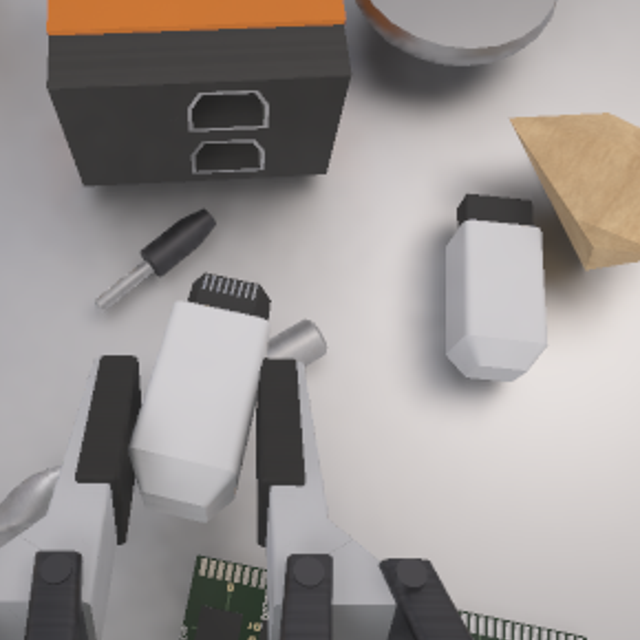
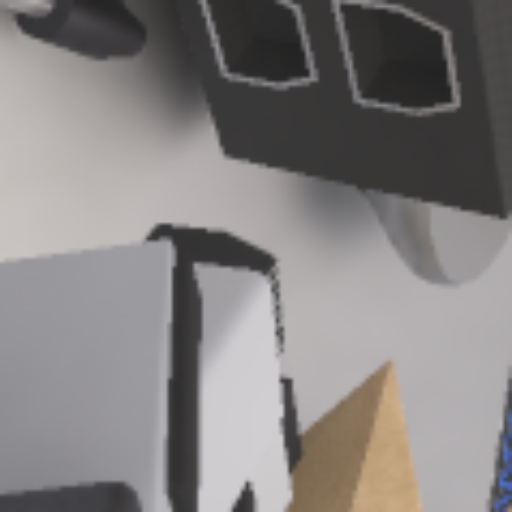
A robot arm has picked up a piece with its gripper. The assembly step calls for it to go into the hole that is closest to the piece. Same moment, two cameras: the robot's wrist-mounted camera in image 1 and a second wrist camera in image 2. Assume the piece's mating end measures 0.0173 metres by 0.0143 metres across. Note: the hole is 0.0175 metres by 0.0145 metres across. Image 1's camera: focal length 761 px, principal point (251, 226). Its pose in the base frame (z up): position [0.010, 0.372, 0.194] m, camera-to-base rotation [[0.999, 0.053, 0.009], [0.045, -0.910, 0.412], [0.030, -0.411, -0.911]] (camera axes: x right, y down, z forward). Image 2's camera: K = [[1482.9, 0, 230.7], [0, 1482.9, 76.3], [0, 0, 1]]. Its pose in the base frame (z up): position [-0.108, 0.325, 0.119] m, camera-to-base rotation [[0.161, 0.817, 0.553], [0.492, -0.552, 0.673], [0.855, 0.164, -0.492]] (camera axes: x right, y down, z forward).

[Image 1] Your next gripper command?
Tilt the piece's back end 16 degrees to the right and 11 degrees away from the viewer, pivoting on its tip. Shift the piece 2.0 mm to the right and 1.8 mm toward the viewer. Then slide it straight in.
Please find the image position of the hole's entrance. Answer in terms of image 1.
(228, 111)
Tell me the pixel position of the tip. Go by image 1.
(231, 294)
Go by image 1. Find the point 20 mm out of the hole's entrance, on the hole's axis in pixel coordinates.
(233, 185)
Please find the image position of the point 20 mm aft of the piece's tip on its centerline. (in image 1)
(209, 379)
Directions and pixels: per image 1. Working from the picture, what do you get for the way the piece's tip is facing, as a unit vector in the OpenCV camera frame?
[0.22, -0.81, 0.55]
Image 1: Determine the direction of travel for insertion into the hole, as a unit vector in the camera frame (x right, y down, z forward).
[-0.07, -0.91, 0.41]
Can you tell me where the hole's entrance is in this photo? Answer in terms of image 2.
(398, 59)
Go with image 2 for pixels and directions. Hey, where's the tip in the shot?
(223, 293)
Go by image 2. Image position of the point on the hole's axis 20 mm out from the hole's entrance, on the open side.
(334, 160)
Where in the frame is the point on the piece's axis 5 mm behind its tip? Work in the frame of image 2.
(206, 317)
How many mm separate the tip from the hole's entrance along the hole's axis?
45.3 mm
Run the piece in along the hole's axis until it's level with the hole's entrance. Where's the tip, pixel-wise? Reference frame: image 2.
(382, 46)
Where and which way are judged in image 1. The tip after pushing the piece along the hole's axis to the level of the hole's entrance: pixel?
(220, 116)
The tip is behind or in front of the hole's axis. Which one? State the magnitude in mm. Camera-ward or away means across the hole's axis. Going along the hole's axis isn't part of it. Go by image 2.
0.6 mm in front
